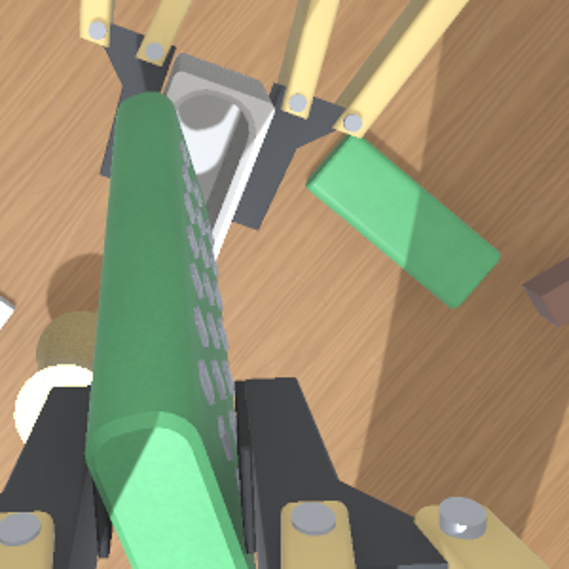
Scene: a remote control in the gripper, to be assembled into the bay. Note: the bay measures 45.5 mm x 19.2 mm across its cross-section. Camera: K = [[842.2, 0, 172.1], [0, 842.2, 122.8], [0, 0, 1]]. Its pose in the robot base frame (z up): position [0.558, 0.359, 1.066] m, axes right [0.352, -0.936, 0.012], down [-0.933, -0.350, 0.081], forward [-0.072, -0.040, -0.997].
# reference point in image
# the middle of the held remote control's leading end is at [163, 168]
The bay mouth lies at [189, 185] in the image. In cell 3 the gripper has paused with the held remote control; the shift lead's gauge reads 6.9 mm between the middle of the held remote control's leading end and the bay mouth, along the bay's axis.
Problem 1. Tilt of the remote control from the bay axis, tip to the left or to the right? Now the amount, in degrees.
Left, 3°
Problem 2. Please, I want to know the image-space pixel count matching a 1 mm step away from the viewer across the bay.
3.9
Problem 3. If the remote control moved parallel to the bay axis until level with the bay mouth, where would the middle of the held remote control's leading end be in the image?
[164, 161]
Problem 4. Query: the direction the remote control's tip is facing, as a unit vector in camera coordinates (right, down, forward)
[-0.03, -0.39, 0.92]
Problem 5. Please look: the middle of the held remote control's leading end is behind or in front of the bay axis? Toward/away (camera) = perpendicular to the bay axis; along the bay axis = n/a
In front
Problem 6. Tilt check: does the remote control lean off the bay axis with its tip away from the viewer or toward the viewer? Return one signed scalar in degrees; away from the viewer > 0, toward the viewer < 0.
-11
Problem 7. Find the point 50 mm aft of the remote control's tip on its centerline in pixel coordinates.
[168, 289]
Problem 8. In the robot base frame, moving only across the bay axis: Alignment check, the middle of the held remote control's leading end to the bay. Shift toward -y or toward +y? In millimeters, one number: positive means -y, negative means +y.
+7.9
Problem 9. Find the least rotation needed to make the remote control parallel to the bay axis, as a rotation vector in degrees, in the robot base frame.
[-6, 9, -1]
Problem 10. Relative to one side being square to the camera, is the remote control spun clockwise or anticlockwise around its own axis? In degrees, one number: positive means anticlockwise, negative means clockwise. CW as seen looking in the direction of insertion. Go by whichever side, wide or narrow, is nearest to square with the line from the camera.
+14
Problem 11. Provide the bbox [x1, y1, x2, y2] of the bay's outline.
[131, 96, 249, 271]
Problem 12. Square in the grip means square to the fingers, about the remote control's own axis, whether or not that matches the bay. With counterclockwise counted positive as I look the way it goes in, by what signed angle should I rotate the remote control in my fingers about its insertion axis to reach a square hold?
-13°
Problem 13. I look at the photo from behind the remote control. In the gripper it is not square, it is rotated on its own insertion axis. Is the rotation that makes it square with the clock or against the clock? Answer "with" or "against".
with
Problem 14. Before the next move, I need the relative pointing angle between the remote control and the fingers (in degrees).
11°
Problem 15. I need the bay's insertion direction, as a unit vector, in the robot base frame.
[0.13, 0.01, -0.99]
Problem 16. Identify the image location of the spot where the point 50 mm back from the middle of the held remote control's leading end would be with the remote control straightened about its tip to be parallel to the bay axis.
[155, 241]
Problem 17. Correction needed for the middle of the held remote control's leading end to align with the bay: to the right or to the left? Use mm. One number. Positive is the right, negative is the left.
+6.4
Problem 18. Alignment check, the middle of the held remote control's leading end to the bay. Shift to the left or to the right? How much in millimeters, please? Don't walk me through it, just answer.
Right, 6.4 mm
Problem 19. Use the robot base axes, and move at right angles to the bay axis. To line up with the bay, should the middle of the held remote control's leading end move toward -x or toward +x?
-x
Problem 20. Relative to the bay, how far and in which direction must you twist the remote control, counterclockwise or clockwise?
Twist it 36° clockwise.
